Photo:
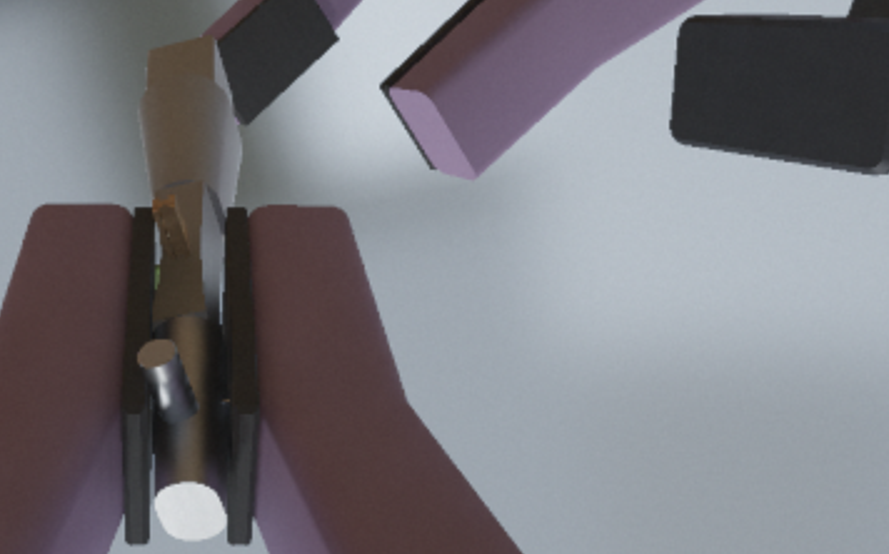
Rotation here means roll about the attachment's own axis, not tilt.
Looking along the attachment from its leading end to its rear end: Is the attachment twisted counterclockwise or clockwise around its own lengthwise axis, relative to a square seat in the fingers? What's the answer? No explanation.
clockwise

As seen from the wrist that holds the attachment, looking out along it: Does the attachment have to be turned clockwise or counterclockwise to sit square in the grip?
clockwise

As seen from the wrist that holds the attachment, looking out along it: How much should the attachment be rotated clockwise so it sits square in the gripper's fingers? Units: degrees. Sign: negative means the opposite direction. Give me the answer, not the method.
16
